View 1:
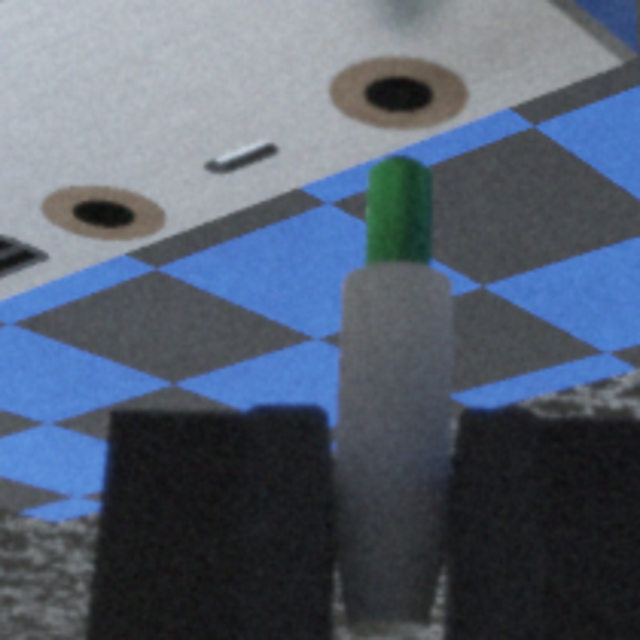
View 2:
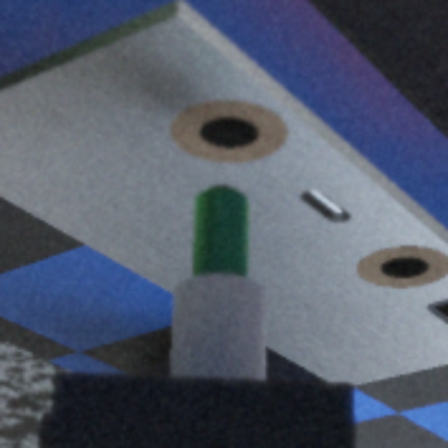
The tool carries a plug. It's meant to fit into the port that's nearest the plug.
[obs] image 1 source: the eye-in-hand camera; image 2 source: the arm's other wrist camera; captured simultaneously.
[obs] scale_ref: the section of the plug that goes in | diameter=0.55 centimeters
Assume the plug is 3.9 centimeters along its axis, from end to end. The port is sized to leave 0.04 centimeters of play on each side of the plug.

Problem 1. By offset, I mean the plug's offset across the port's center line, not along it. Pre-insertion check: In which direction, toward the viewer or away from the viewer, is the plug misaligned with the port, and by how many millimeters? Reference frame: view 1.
Toward the viewer, 0.7 mm
